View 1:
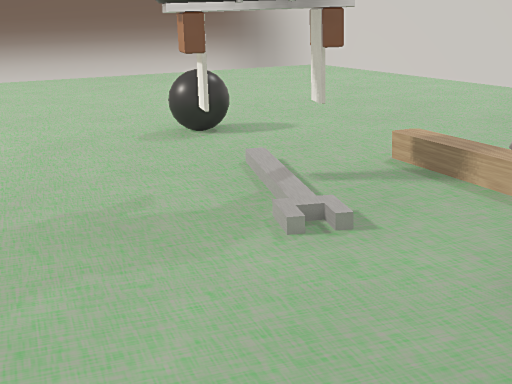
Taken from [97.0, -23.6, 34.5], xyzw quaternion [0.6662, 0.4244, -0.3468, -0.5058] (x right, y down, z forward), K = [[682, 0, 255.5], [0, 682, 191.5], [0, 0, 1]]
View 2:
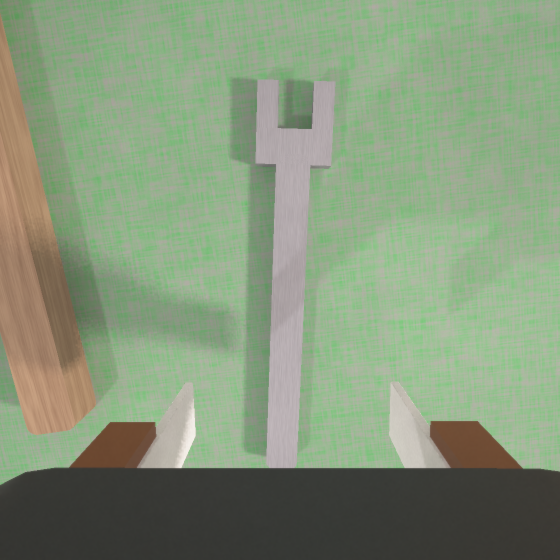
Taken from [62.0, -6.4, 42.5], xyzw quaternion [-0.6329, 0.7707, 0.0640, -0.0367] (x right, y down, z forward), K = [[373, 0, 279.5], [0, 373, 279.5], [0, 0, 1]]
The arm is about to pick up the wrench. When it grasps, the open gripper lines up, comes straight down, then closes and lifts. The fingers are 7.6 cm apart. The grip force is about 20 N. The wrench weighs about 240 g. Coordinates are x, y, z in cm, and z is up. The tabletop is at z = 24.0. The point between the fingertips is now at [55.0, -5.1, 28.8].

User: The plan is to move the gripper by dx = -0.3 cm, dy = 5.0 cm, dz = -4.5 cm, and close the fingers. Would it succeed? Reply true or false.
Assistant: false
